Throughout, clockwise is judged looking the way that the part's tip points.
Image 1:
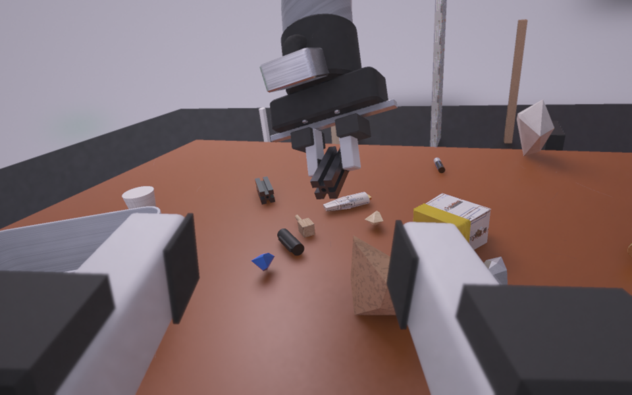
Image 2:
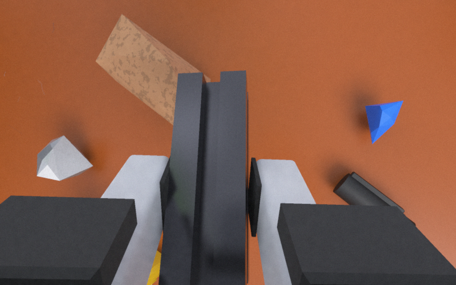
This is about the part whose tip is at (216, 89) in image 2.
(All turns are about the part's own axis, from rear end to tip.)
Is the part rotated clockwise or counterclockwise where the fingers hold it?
counterclockwise
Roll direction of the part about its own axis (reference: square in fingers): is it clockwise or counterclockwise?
counterclockwise
